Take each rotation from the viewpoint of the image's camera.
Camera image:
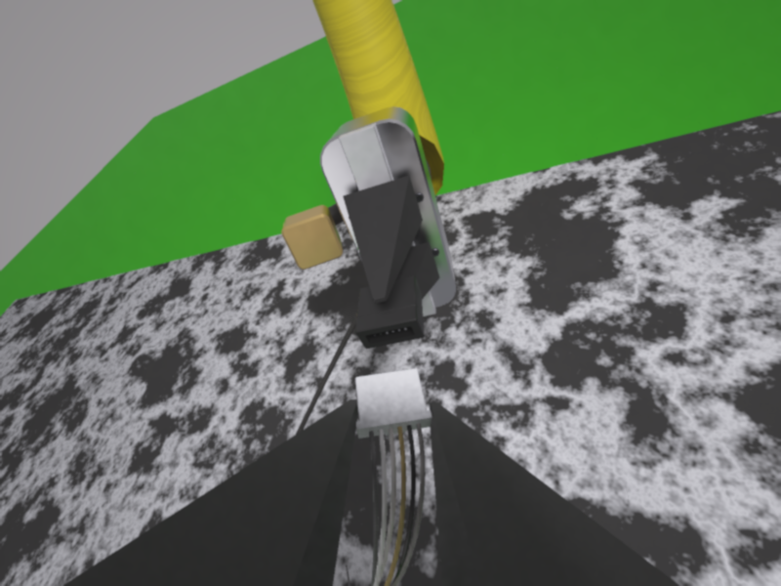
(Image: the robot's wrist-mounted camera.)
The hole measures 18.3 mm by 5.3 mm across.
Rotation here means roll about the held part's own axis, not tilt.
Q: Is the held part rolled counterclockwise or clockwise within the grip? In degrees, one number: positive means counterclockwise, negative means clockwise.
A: 3
